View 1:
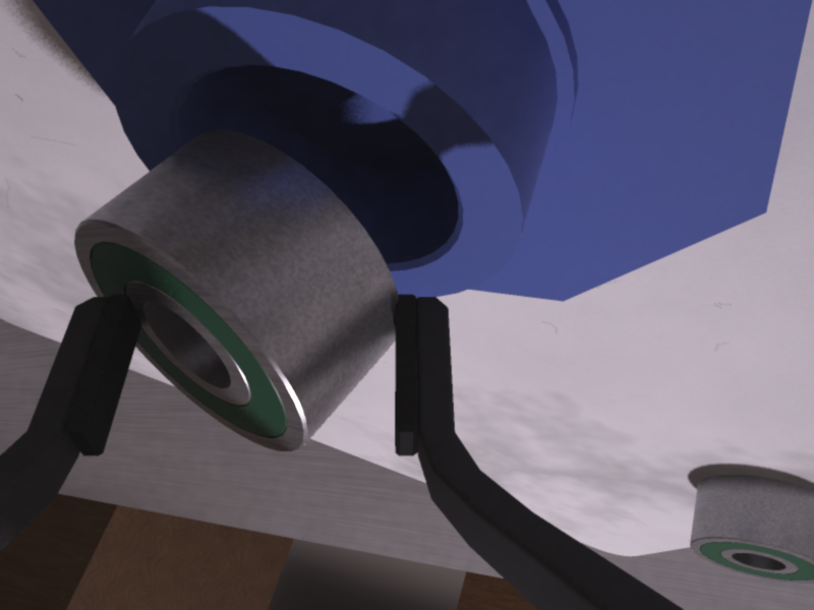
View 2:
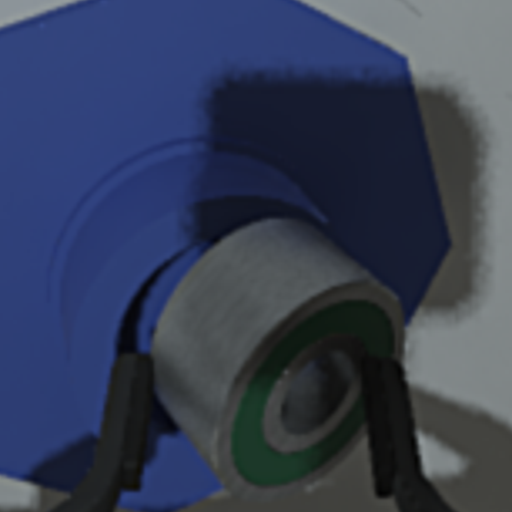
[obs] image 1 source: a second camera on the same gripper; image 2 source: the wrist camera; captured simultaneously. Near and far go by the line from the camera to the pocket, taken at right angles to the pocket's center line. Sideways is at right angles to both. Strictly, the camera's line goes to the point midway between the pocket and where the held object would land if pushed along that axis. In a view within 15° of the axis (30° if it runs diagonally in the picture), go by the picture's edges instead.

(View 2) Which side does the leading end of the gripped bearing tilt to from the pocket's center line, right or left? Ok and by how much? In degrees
Left, 13.5°
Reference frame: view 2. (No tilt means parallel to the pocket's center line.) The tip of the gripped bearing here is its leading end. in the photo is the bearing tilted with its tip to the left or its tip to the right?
left
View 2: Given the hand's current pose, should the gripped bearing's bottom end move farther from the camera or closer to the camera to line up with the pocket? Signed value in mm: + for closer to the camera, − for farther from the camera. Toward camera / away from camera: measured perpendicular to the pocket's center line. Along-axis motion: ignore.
-5.7
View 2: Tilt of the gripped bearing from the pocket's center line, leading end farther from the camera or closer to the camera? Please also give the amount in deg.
Closer, 14.8°
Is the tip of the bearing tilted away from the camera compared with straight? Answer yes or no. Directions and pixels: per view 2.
no
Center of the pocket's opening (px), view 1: [315, 184]
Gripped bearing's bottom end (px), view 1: [288, 252]
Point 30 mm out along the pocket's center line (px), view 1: [209, 414]
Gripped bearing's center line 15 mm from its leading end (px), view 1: [201, 333]
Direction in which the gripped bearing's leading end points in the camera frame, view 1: [0.58, -0.64, 0.50]
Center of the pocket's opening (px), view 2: [224, 340]
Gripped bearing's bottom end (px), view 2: [247, 319]
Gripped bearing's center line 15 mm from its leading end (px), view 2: [307, 383]
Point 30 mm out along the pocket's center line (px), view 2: [285, 474]
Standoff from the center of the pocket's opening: 6.0 mm
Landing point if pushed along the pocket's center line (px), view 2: [236, 298]
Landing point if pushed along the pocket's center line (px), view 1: [305, 214]
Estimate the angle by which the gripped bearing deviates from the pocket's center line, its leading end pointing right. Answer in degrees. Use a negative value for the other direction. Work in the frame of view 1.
+19.9
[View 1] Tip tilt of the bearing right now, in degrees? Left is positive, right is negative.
-19.9°
